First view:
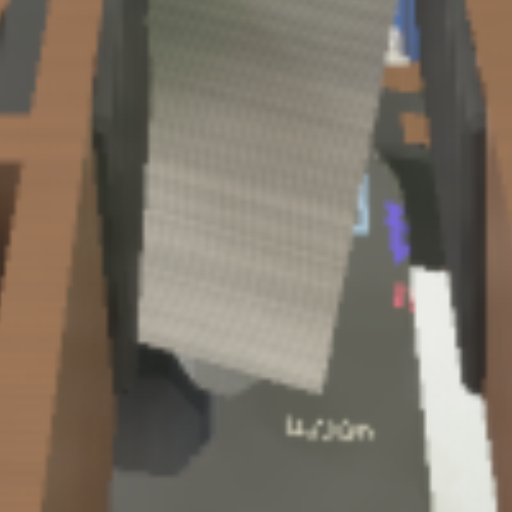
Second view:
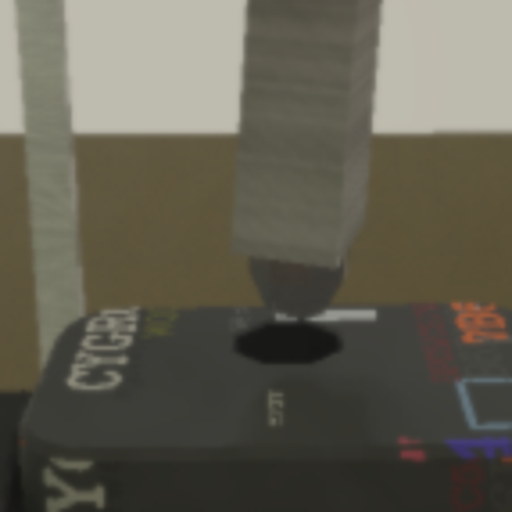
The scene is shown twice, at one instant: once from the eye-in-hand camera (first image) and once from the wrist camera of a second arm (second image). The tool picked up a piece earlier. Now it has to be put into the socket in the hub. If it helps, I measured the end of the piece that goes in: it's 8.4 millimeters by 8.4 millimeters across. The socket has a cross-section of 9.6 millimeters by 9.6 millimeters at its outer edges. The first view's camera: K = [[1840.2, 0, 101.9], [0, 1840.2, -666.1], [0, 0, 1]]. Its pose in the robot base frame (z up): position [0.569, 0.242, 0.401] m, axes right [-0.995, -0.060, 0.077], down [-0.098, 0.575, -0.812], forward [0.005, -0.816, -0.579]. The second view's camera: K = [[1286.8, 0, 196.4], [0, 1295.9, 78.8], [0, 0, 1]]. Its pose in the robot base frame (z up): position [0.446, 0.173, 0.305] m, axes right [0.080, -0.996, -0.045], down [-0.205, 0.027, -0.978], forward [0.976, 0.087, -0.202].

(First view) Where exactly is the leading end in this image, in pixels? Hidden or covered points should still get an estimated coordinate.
[222, 358]

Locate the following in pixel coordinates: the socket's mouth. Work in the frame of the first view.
[148, 400]

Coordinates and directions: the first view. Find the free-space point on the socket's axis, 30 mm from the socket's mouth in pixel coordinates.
[190, 180]

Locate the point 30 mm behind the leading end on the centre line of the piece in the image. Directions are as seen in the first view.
[262, 88]

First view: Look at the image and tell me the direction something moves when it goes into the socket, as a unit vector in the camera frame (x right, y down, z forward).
[-0.08, 0.81, 0.58]

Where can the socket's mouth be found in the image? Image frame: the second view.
[287, 341]

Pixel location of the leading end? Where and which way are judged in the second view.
[296, 307]

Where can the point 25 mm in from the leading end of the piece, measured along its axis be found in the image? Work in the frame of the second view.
[316, 26]

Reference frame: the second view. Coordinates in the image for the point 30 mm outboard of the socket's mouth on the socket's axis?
[277, 21]

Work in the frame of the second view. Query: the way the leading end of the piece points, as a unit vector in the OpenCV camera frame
[-0.05, 0.98, 0.18]

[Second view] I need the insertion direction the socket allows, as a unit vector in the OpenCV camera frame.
[0.04, 0.98, 0.20]

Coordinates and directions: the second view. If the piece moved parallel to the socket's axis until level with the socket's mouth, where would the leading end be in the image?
[297, 363]

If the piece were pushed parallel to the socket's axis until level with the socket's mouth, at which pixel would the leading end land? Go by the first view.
[214, 393]

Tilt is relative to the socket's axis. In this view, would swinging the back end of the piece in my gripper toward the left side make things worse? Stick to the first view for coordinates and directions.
Yes

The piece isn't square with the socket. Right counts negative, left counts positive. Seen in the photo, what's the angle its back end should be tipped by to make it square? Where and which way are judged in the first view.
-2.6°

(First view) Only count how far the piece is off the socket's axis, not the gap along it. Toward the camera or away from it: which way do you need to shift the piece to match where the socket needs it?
Toward

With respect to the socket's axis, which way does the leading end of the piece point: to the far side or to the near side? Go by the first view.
near side

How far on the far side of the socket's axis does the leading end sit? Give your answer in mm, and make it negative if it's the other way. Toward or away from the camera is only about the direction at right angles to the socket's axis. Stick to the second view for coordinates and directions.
-4.9

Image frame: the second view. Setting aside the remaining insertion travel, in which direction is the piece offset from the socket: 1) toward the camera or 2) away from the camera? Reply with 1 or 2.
1
